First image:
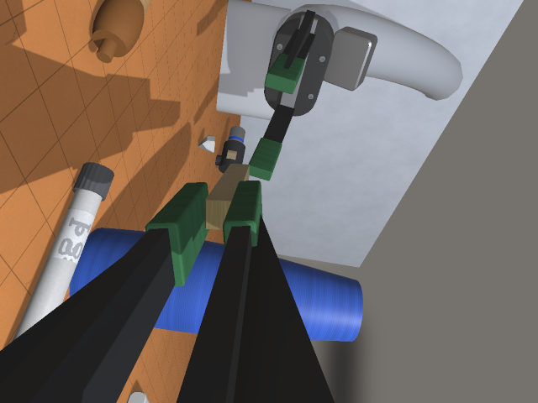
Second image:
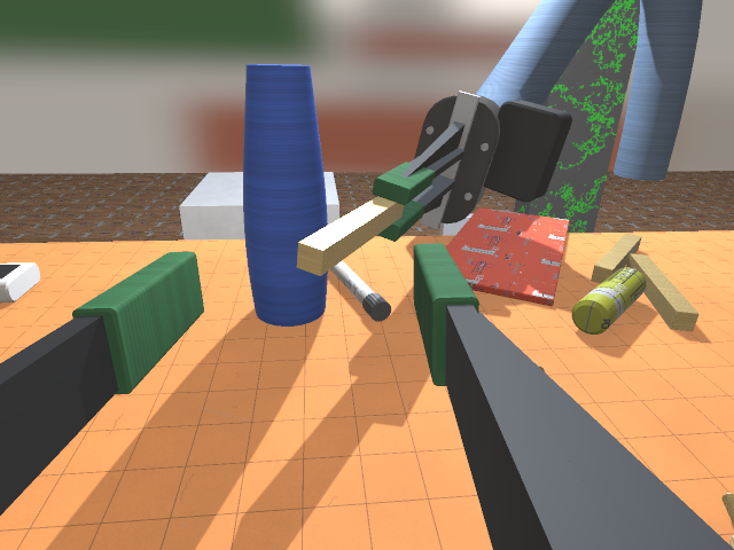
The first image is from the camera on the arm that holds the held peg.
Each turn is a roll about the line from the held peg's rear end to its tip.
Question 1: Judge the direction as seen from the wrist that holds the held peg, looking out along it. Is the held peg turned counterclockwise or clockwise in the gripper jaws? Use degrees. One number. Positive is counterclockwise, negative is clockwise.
-5
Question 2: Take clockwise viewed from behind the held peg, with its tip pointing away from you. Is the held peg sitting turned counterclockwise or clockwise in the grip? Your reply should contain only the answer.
Clockwise
